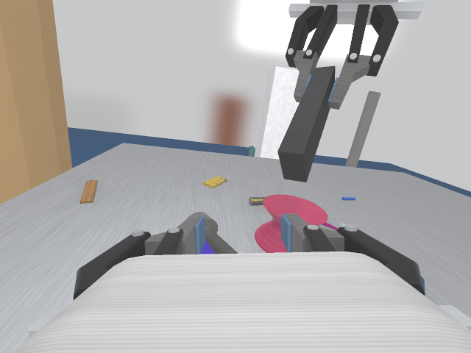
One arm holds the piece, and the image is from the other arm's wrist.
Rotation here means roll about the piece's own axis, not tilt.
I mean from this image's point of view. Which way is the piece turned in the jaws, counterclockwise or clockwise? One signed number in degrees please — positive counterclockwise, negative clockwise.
10
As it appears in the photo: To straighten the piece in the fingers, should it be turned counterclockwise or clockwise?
Clockwise
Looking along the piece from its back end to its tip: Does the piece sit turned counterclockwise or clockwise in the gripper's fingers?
Clockwise
